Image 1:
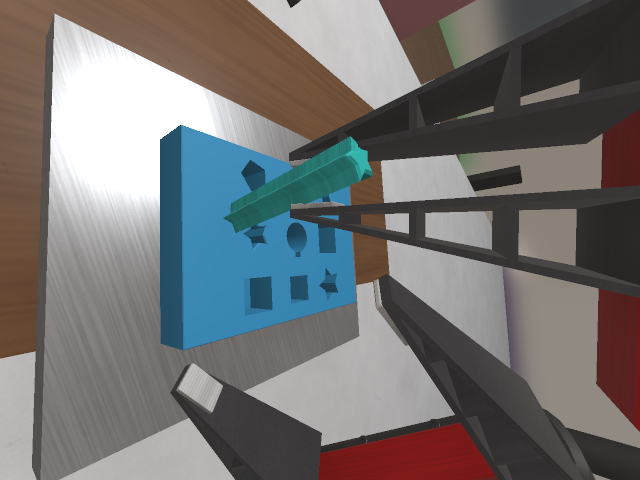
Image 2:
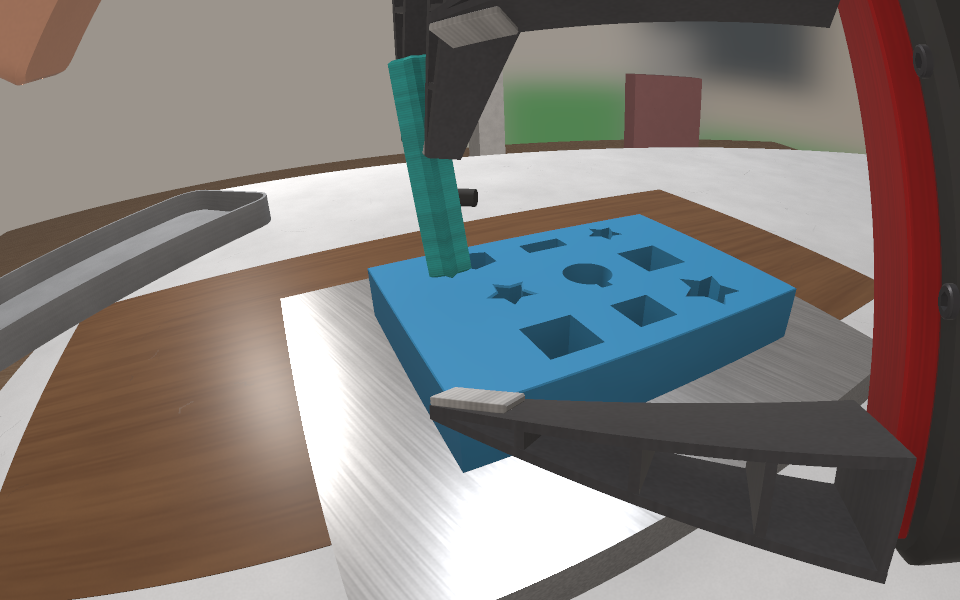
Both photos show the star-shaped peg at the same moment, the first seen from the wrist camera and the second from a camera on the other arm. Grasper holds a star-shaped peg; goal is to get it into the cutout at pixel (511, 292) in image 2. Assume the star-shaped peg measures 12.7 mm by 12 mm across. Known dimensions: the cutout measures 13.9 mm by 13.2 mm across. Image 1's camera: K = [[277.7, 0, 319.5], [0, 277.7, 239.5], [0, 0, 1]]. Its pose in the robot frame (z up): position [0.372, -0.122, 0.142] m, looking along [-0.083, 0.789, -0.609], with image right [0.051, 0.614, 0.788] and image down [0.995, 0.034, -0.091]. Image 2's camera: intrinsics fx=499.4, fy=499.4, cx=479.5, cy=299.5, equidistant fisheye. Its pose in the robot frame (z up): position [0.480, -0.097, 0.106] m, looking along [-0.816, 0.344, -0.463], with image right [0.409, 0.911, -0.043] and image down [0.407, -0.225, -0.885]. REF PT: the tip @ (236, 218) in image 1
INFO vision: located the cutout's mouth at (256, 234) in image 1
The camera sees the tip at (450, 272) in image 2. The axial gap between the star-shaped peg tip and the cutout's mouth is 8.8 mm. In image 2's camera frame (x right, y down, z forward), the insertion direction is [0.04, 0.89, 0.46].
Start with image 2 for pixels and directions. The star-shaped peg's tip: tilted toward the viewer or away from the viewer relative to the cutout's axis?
toward
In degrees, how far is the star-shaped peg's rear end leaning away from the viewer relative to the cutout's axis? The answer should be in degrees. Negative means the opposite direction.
4
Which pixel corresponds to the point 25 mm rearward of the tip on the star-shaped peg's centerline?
(434, 191)
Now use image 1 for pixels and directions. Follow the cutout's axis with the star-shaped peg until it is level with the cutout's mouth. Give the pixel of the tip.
(224, 221)
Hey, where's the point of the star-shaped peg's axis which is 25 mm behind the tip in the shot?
(273, 201)
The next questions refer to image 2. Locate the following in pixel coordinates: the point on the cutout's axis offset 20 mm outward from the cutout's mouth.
(509, 231)
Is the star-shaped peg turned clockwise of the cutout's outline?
No.
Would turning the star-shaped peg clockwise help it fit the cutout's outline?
Yes.
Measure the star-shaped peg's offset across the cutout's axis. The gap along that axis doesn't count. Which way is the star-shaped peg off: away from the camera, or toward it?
toward
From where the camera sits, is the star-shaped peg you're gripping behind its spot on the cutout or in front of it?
In front
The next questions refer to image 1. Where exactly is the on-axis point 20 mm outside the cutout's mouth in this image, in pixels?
(286, 230)
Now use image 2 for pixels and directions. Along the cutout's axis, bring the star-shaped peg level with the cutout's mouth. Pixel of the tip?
(452, 298)
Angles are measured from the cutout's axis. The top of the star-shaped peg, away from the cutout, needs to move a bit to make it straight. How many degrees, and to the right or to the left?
7° to the right
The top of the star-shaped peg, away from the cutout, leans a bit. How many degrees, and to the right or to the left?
7° to the left
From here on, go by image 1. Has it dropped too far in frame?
No
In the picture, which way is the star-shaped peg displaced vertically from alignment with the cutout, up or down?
Up
